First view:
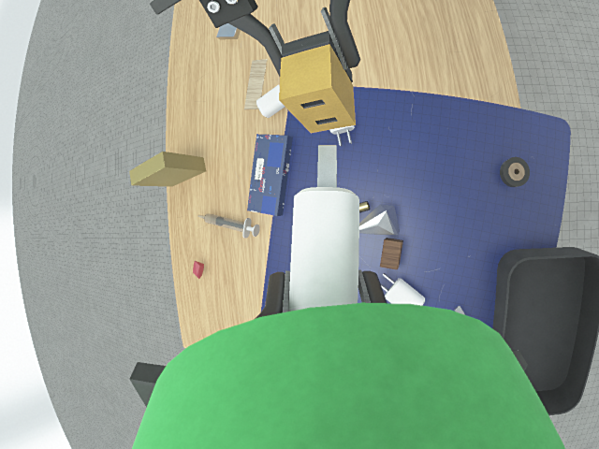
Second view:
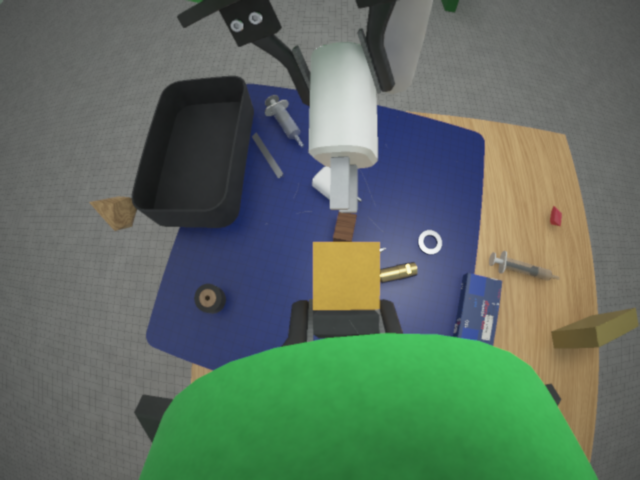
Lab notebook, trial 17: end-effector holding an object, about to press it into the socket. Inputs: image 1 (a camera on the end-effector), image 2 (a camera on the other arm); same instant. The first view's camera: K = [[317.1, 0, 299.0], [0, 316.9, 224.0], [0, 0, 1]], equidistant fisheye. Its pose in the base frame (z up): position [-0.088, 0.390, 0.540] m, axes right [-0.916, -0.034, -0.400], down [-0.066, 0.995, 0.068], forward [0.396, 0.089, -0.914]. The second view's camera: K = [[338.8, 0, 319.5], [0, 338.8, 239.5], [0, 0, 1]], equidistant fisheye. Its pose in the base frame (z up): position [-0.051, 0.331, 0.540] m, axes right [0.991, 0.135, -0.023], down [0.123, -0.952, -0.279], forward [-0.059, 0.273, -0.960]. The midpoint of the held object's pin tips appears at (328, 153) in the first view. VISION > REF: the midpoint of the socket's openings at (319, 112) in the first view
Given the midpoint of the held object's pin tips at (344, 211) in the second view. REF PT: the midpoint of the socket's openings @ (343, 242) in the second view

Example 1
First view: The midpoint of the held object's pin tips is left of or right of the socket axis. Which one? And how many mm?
right, 3 mm
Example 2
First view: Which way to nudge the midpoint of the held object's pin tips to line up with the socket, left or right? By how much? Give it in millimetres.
left, 3 mm
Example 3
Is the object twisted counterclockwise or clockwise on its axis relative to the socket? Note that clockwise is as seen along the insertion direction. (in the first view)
clockwise
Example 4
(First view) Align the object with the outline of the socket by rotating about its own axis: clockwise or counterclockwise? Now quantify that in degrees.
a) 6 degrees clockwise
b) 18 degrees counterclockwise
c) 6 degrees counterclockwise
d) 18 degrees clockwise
b
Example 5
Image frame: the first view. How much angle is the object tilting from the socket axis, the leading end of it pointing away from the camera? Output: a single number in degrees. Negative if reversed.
1
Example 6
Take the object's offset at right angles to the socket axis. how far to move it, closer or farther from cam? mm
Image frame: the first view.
closer, 10 mm
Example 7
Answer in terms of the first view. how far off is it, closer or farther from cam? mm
farther, 10 mm
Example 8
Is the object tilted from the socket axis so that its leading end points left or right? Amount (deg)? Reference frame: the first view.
right, 2 degrees
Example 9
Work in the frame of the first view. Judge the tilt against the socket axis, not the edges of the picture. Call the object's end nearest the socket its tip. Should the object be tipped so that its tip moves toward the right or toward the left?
Its tip should move toward the left.
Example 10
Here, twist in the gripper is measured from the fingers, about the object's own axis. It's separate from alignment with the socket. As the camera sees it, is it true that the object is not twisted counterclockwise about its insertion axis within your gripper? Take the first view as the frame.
No
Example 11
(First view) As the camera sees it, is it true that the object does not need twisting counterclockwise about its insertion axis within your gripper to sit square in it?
Yes
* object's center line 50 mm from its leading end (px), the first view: (324, 291)
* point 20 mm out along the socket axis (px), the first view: (320, 164)
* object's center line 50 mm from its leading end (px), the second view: (344, 80)
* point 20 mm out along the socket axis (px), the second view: (343, 180)
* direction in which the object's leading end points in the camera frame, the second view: [-0.02, 1.00, 0.00]
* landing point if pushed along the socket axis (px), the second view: (344, 243)
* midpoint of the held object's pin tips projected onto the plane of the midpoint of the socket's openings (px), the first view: (327, 126)
